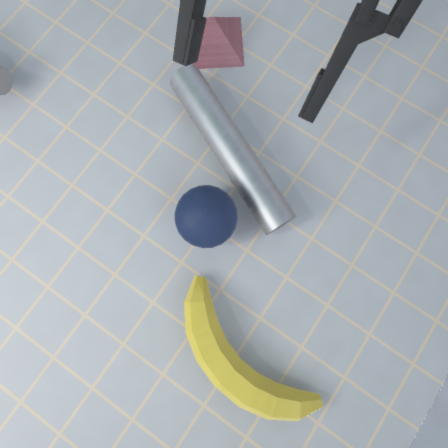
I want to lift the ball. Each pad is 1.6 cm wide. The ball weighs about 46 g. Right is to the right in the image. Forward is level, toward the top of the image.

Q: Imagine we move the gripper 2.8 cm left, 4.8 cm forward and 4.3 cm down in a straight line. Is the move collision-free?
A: Yes.
